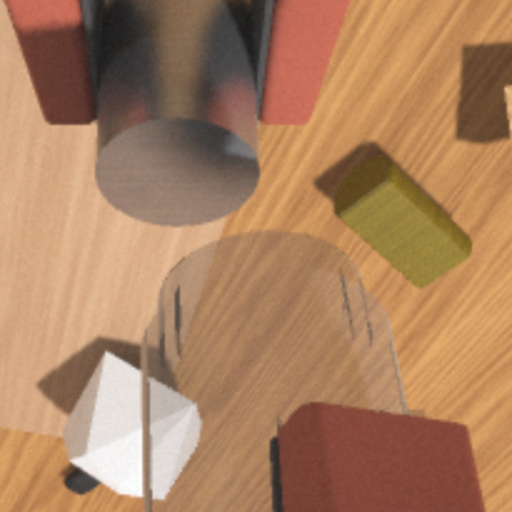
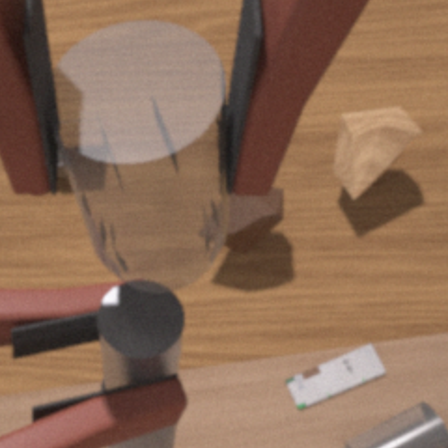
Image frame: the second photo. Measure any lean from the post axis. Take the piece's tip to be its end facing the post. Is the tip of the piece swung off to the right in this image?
Yes.
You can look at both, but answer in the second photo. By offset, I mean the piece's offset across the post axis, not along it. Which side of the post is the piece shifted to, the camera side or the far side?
The far side, 13 mm.
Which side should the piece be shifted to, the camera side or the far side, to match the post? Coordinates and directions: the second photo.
The camera side, 13 mm.
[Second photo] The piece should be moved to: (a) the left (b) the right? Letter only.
a
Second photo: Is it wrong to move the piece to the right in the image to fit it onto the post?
Yes
